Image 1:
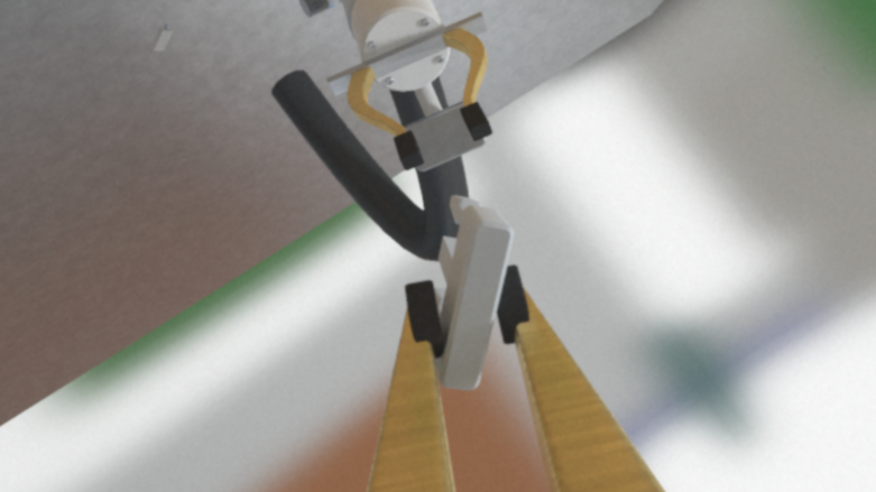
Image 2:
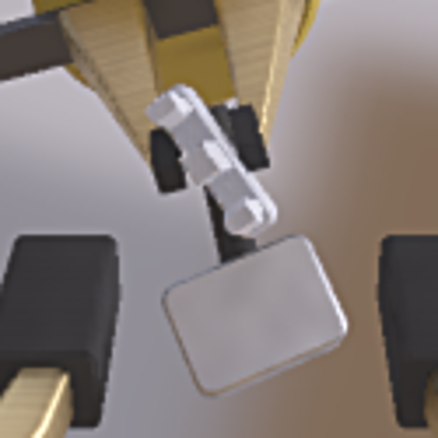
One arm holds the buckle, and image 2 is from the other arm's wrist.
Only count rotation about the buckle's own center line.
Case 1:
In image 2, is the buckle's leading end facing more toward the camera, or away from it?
toward
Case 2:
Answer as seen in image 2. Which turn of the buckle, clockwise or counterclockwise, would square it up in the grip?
clockwise
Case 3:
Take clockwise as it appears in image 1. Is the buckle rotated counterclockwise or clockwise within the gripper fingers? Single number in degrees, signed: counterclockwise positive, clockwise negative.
-21
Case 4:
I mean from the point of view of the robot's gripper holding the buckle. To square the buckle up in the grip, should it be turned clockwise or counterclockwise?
counterclockwise
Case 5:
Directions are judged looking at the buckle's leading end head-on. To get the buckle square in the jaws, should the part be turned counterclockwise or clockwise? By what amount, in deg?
clockwise, 21 deg
